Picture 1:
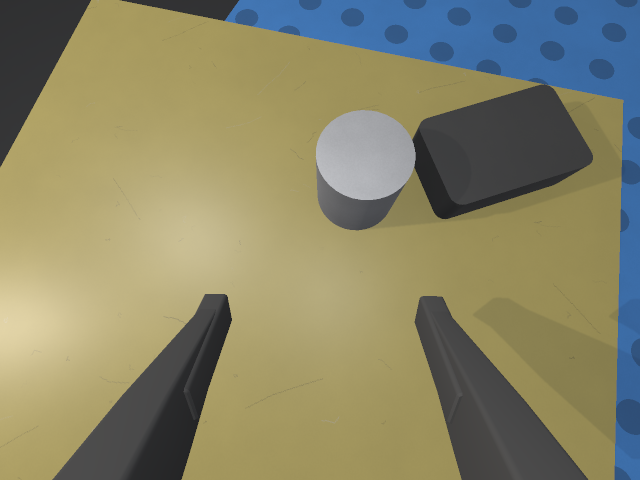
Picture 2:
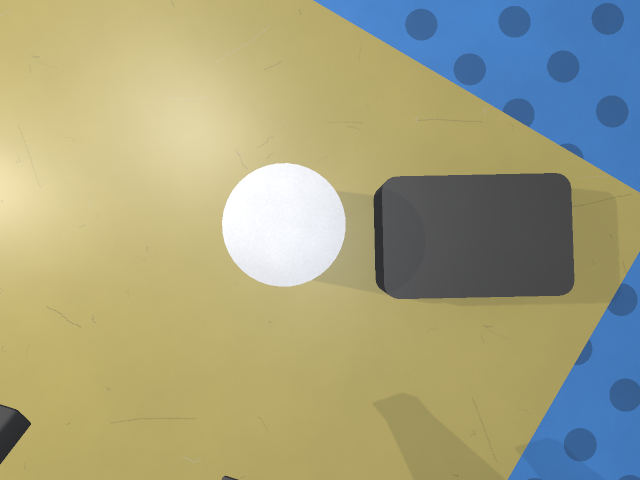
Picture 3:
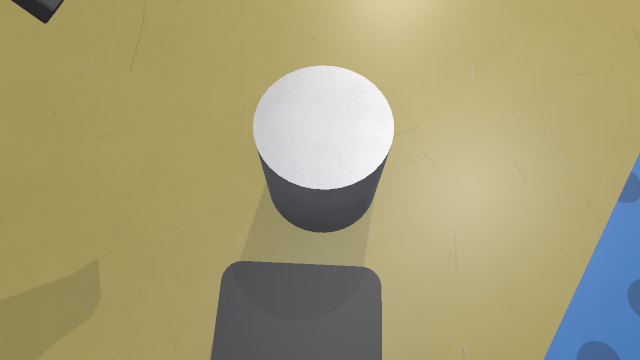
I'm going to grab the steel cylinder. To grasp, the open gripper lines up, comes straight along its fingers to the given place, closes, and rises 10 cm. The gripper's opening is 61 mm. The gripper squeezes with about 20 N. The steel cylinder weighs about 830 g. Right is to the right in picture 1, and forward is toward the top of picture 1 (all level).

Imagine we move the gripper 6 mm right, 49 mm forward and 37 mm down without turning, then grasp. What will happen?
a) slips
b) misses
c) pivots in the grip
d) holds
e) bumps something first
b

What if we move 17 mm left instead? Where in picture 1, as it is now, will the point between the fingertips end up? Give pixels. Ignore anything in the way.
[272, 307]

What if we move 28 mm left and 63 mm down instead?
[268, 312]
